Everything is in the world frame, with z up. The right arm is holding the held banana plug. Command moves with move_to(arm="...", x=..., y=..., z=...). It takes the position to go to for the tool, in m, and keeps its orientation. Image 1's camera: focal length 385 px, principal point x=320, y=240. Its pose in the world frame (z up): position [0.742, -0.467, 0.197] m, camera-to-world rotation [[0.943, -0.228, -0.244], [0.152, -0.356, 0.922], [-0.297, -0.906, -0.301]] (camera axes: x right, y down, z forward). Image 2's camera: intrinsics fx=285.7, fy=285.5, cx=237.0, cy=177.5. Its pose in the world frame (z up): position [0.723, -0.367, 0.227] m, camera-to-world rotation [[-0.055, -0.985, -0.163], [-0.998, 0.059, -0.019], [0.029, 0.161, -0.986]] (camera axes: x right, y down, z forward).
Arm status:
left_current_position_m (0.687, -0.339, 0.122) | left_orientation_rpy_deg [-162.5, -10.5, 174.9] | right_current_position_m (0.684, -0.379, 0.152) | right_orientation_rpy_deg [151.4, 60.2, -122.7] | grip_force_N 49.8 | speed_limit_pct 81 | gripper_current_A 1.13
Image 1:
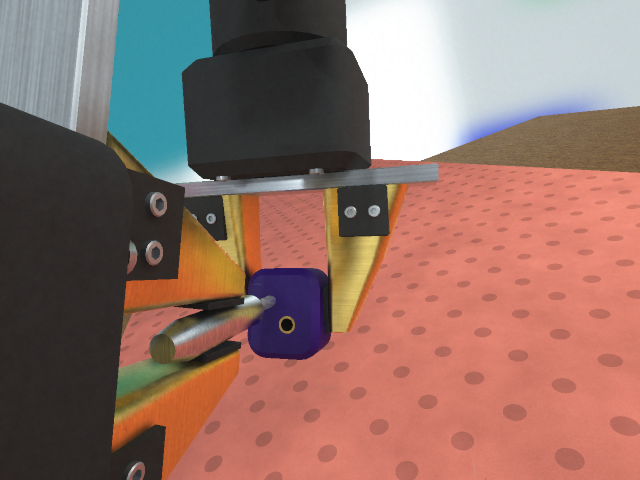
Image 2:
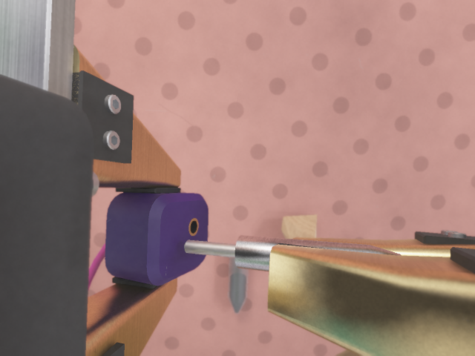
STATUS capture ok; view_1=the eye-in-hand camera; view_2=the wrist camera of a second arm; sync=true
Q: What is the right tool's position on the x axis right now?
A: 0.684
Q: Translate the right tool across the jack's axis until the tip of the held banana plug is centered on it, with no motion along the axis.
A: move_to(arm="right", x=0.687, y=-0.383, z=0.143)
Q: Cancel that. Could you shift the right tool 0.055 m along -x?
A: move_to(arm="right", x=0.629, y=-0.379, z=0.152)
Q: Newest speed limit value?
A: 81%
